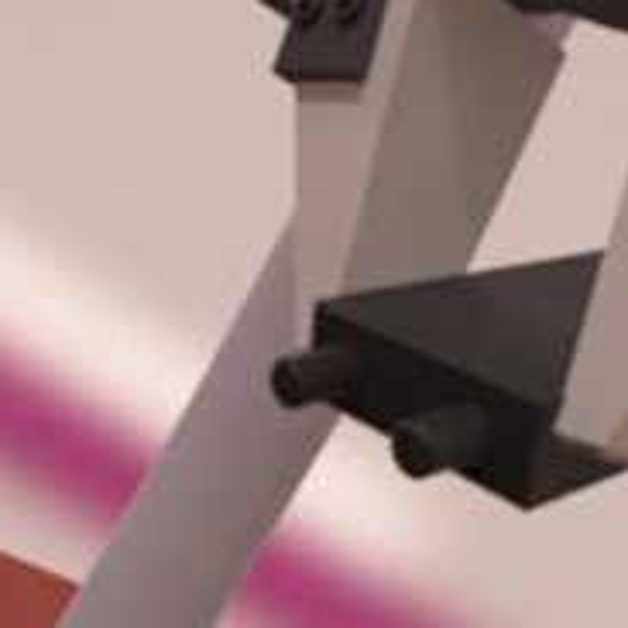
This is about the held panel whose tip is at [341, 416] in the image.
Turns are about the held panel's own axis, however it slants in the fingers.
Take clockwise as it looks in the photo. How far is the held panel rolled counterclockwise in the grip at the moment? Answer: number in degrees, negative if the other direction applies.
-7.2
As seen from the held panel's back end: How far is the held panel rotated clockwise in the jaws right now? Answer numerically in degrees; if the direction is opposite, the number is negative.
-7.2
